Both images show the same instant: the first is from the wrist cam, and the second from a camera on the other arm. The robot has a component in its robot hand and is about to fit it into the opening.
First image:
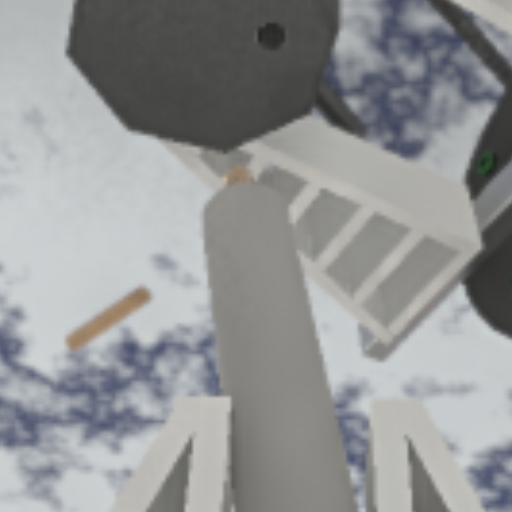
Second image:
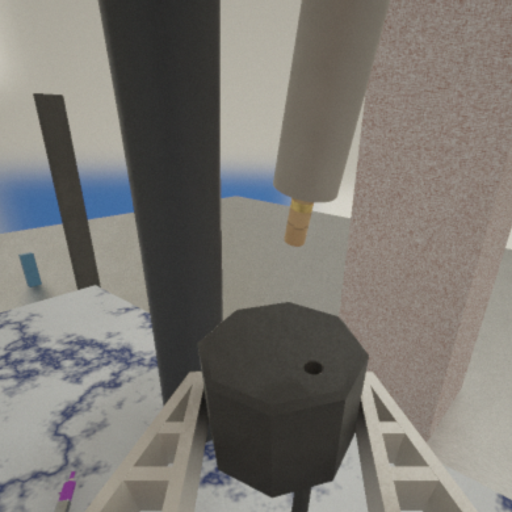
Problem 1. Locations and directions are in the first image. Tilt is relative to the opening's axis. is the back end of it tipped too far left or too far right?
right

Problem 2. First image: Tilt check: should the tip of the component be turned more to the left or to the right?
right

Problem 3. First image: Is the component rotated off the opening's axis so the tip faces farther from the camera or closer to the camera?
Farther

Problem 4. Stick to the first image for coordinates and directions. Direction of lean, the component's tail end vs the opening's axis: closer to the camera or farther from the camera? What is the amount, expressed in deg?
Closer, 6 deg

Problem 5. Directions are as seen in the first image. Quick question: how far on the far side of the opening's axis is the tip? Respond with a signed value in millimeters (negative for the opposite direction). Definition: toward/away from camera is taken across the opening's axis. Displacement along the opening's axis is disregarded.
4

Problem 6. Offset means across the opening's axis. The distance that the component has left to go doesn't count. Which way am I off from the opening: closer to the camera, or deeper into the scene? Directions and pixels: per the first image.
Deeper into the scene.

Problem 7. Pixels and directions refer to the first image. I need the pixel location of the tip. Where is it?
[238, 178]

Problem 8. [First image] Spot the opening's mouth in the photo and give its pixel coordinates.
[271, 36]

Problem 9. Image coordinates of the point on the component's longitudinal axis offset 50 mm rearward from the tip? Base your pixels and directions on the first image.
[291, 482]

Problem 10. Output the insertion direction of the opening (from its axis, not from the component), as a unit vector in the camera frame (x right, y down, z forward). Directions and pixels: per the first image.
[-0.02, -0.64, 0.77]

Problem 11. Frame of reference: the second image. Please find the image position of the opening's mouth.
[313, 367]

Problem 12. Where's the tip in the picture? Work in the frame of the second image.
[294, 241]

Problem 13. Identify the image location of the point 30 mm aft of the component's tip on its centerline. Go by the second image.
[341, 18]

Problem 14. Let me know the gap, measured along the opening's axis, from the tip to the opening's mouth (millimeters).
28 mm

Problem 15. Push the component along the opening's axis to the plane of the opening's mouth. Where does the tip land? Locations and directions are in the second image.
[290, 364]

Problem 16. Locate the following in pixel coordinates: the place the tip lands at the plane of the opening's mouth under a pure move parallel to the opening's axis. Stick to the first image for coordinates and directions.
[249, 59]

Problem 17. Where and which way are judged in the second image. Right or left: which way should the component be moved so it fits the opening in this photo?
right

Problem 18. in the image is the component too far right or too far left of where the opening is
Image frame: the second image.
too far left

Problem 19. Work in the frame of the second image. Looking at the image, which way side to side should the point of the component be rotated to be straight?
Right
